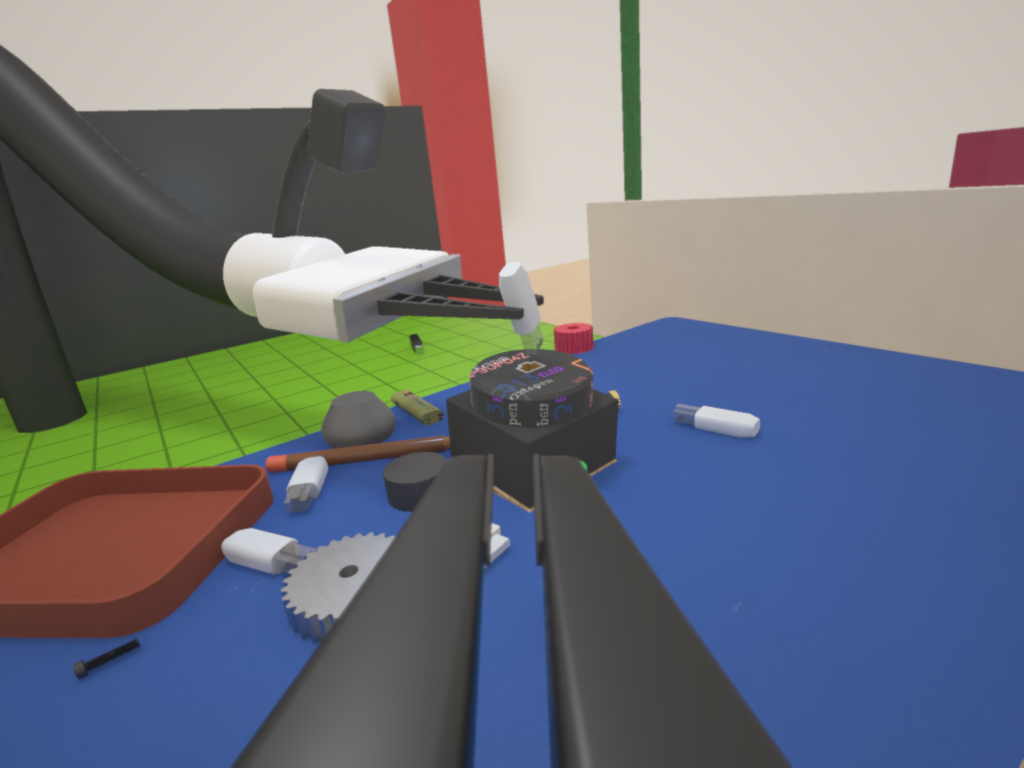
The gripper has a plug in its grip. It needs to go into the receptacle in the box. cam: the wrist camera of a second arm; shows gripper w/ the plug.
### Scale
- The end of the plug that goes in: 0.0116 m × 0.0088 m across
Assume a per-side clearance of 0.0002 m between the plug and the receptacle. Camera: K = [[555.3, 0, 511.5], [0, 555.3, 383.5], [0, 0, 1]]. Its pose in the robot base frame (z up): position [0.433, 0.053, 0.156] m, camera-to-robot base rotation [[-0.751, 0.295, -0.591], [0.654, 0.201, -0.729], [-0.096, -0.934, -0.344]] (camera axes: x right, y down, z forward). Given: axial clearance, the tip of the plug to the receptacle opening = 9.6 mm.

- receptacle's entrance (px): (530, 367)
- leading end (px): (535, 347)
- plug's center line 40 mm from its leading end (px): (515, 285)
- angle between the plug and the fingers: 84°
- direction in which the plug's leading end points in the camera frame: [0.27, 0.73, 0.63]
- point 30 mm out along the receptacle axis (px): (529, 313)
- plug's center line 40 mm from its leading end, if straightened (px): (534, 274)
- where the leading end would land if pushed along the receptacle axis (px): (535, 363)
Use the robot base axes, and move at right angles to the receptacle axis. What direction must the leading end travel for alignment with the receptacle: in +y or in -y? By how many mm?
+y, 1.6 mm
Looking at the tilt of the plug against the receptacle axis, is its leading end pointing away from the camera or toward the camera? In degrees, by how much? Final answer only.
away, 16°
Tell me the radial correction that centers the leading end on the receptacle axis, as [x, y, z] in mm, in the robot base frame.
[4.9, 1.6, -0.2]
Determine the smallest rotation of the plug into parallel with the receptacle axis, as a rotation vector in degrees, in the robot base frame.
[2, -21, 2]
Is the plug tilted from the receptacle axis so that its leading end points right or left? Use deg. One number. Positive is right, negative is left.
14
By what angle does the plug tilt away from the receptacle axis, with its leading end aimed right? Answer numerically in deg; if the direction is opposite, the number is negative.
14
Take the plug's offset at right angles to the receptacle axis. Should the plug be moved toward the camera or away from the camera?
toward the camera
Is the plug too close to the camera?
No.
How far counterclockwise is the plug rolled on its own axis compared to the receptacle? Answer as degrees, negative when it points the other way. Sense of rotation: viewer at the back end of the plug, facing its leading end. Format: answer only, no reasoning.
22
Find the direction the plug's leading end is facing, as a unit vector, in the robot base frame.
[-0.36, -0.13, -0.92]
